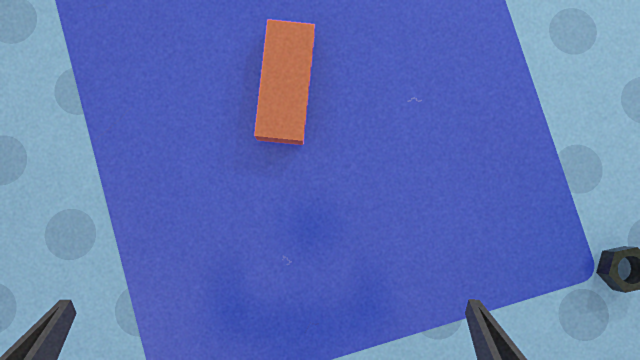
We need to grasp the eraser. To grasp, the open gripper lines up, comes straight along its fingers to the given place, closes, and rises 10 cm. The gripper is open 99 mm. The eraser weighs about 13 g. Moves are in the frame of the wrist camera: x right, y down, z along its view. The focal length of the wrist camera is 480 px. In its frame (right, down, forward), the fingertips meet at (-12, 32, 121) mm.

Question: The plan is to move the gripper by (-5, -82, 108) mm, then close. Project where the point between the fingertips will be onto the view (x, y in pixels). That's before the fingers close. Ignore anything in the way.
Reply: (284, 75)

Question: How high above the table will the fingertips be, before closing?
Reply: 10 mm

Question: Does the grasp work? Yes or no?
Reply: Yes
